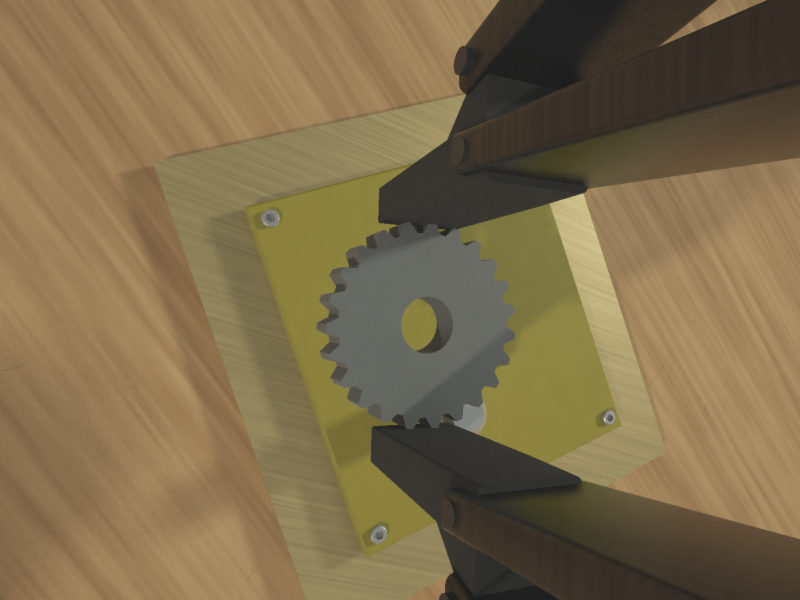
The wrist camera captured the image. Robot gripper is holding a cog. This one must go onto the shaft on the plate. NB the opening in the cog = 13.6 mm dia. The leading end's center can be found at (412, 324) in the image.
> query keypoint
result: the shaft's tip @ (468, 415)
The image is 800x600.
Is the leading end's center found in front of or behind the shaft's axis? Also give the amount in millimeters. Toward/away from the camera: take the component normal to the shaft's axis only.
in front, 20.5 mm
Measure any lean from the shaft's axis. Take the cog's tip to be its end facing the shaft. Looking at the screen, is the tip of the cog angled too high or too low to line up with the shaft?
Too high
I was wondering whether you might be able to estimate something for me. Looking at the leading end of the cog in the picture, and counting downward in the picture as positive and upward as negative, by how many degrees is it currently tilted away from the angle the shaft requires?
-3°
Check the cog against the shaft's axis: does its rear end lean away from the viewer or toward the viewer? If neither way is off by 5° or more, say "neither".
neither
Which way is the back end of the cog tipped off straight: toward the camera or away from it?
The back end is tipped away from the camera.
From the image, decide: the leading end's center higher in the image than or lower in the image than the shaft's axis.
higher
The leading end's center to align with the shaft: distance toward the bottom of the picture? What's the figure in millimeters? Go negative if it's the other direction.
22.1
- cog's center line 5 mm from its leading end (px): (420, 324)
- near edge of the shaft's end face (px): (452, 414)
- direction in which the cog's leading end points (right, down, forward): [-0.38, 0.01, 0.92]
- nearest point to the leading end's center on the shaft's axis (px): (477, 417)
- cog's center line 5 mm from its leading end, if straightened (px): (419, 323)
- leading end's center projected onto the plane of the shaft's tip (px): (405, 324)
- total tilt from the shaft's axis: 4°
